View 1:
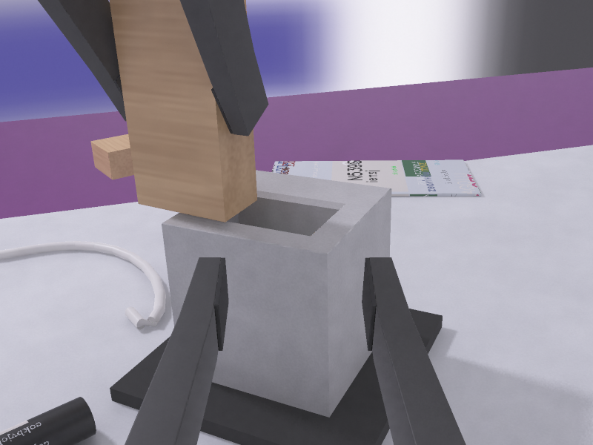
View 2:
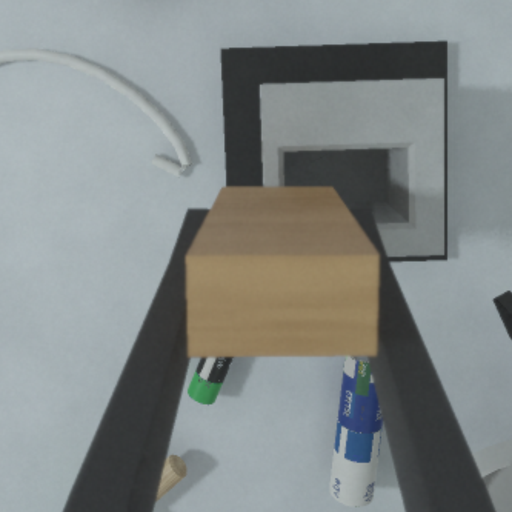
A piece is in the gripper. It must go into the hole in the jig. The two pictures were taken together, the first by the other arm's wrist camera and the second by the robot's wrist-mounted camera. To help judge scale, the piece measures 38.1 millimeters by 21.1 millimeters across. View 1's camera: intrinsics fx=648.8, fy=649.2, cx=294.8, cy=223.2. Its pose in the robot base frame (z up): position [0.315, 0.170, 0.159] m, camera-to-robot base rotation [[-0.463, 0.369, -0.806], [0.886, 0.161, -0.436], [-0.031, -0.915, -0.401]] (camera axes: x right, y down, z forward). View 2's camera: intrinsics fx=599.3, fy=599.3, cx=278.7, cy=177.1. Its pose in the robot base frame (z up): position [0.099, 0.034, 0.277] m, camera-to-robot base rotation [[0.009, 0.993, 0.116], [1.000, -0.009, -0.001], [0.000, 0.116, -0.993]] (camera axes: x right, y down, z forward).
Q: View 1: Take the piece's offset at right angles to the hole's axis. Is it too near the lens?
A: No

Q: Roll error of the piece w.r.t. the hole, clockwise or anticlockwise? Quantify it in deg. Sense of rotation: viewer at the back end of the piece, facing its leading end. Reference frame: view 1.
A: Clockwise, 1.9°

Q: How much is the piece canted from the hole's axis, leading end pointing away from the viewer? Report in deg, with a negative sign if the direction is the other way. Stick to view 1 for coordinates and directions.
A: 1.5

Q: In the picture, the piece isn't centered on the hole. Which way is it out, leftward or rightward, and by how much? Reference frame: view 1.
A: Leftward, 25.6 mm

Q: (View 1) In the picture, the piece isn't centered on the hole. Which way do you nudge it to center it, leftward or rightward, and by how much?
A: Rightward, 25.6 mm

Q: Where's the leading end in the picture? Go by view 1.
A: (197, 202)

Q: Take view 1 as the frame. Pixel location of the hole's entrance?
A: (269, 209)

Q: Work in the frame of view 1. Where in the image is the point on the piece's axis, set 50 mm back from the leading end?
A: (184, 64)

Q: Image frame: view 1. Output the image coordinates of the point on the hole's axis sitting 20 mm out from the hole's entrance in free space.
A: (266, 156)

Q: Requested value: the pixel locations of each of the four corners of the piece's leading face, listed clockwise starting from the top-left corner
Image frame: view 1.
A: (138, 204), (173, 184), (257, 200), (225, 222)

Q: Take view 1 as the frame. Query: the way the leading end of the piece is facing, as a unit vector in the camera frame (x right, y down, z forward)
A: [0.03, 0.90, 0.42]

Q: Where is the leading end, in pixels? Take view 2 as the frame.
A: (277, 216)

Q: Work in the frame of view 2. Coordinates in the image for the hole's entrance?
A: (347, 188)

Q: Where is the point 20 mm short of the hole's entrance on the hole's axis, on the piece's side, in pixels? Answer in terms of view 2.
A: (354, 196)

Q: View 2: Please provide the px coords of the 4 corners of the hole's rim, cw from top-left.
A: (283, 151), (409, 147), (410, 223), (285, 227)

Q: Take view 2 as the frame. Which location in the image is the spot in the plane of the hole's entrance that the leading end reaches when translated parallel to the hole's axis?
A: (277, 215)

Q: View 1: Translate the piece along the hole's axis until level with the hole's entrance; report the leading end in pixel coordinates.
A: (198, 208)
